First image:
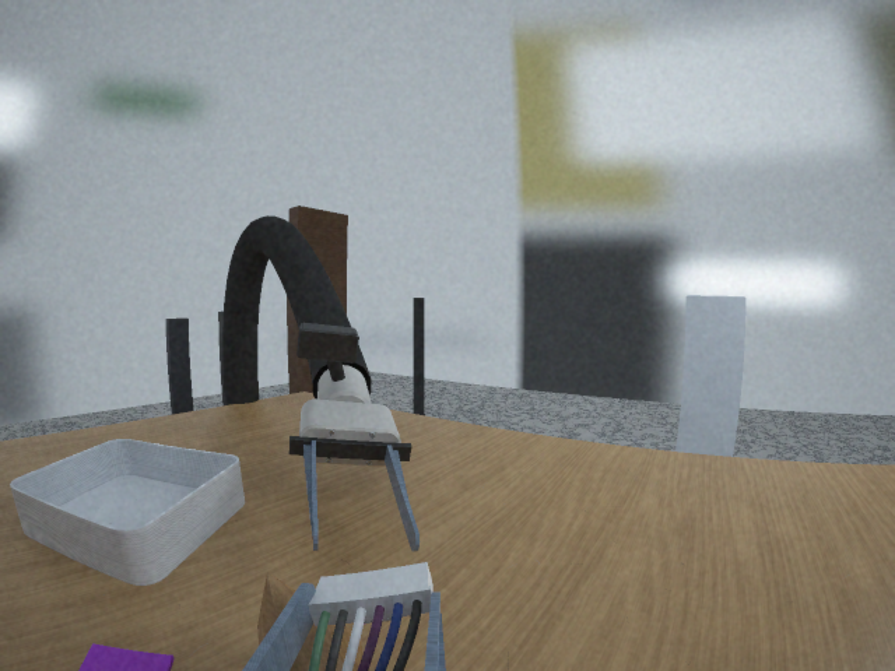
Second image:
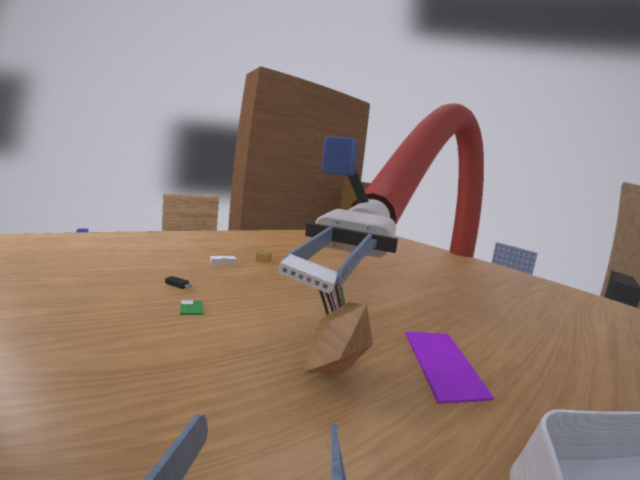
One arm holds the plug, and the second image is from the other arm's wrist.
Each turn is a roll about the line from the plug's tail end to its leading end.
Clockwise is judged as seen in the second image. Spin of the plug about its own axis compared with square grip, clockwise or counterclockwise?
clockwise

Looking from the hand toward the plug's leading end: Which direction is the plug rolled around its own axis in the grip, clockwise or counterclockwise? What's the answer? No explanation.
counterclockwise
